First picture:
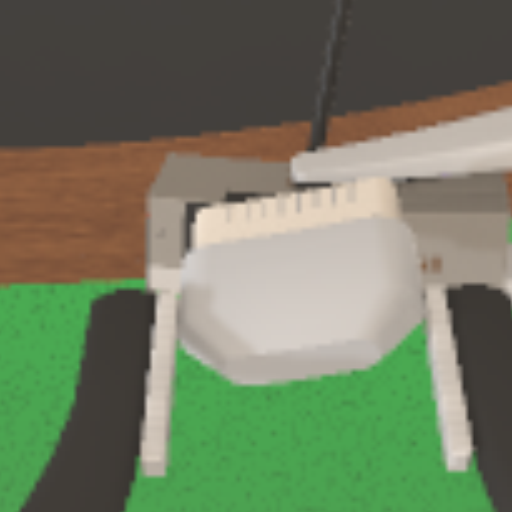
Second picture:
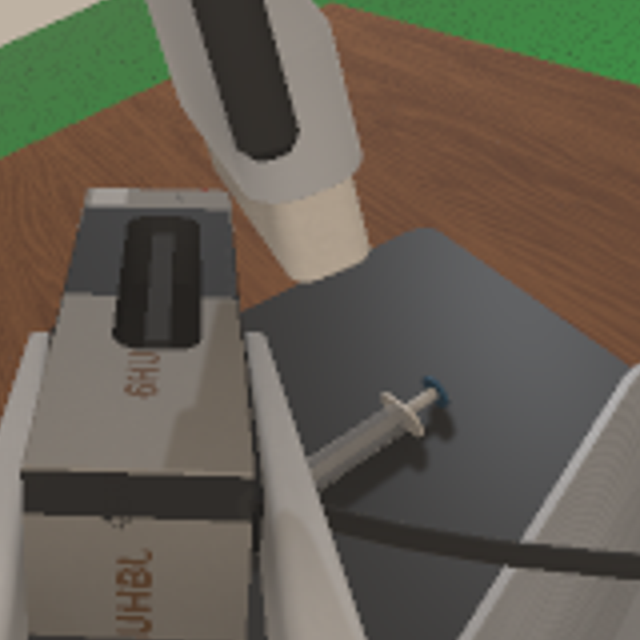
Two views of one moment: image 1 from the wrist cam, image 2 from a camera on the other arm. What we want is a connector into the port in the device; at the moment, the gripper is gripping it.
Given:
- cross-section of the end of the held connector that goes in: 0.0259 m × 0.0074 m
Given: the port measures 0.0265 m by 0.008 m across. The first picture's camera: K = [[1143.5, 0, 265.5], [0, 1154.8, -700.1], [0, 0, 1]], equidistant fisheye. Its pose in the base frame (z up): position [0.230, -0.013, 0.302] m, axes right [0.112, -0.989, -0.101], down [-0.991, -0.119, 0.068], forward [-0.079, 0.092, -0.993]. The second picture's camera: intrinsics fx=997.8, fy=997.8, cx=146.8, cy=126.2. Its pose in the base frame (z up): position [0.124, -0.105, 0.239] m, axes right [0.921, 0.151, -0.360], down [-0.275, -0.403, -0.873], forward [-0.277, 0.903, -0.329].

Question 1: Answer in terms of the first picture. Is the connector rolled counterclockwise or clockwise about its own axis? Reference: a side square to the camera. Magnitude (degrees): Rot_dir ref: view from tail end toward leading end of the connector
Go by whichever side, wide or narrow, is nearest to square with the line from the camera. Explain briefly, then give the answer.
Across its leading end, its midline runs from (199, 226) to (396, 191)
Square to the camera, that would run from (195, 212) to (398, 205)
So it's rolled about 12° counterclockwise
=> counterclockwise, 12°
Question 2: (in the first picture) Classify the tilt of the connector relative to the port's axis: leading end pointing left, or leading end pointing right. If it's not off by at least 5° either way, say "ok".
left
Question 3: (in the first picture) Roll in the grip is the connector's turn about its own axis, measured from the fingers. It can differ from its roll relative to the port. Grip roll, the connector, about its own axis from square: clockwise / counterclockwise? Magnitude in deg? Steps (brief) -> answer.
Across its leading end, its midline runs from (199, 226) to (396, 191)
Square in the fingers, that would run from (195, 210) to (398, 207)
So it's rolled about 14° counterclockwise
=> counterclockwise, 14°
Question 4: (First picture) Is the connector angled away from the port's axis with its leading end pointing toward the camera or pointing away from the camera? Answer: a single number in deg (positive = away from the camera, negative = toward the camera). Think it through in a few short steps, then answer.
If it were straight, the connector would be seen about 28° from end-on
It's seen about 45° from end-on
Its tail end leans 45 - 28 = 17° away from the camera, so its leading end points toward the camera
=> -17
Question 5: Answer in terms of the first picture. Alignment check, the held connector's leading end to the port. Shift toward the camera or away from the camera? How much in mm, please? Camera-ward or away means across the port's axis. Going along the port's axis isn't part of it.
away, 11.6 mm
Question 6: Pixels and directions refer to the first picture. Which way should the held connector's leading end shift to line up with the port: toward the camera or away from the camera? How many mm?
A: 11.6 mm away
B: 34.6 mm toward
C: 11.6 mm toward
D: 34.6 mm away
A
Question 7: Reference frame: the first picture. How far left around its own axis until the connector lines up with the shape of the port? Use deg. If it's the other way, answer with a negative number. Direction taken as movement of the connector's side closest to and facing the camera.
-15
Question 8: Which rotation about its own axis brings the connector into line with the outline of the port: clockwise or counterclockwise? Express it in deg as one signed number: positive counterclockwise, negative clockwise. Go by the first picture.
-15
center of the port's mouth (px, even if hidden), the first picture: (295, 254)
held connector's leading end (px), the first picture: (296, 211)
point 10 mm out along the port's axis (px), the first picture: (288, 288)
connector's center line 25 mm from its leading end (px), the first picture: (301, 352)
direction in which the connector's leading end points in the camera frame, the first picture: [0.00, 0.00, 1.00]
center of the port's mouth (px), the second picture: (160, 274)
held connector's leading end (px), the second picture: (284, 204)
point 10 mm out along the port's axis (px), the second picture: (162, 181)
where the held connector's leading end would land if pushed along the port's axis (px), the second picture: (279, 280)
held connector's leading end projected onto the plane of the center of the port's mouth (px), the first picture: (302, 185)
